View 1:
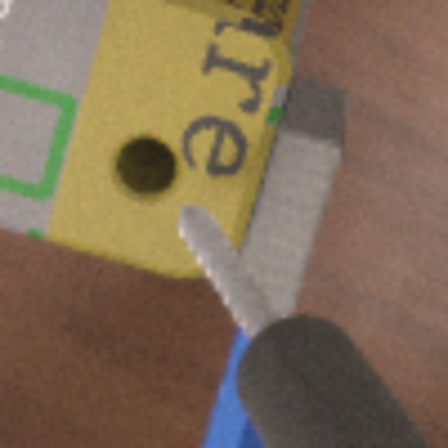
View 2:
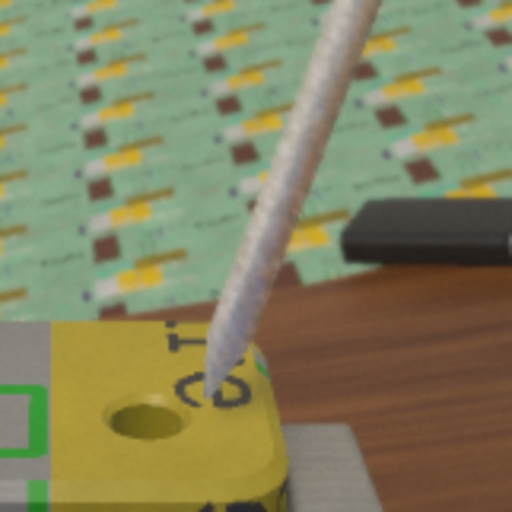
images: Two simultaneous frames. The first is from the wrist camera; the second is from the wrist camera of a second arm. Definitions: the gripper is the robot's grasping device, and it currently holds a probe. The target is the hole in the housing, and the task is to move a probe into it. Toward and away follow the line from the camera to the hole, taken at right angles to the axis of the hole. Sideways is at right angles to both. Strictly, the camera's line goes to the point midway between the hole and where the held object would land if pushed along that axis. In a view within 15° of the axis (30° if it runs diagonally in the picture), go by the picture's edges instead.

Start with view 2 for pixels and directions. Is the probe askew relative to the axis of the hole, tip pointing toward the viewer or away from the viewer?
toward
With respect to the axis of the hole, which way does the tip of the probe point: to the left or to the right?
left
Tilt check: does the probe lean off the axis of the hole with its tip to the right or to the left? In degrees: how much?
left, 17°
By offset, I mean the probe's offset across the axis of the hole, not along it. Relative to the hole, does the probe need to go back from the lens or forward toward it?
Back from the lens, 1.3 mm.
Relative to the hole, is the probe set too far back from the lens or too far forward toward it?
Too far forward toward the lens, 1.3 mm.
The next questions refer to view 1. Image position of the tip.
[183, 206]
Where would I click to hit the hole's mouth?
[146, 168]
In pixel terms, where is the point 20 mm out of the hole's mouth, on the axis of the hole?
[115, 242]
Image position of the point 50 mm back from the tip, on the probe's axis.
[326, 417]
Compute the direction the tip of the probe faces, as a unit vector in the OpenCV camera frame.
[-0.32, -0.30, 0.90]
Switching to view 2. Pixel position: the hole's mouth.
[146, 416]
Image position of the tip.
[206, 397]
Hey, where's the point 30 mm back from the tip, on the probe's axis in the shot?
[348, 25]
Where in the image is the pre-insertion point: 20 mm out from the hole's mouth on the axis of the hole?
[152, 175]
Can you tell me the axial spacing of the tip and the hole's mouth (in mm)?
2.6 mm
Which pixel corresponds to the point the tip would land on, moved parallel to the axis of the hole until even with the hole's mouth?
[205, 427]
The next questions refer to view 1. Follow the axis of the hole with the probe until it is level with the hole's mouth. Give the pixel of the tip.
[187, 197]
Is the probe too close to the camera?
No.
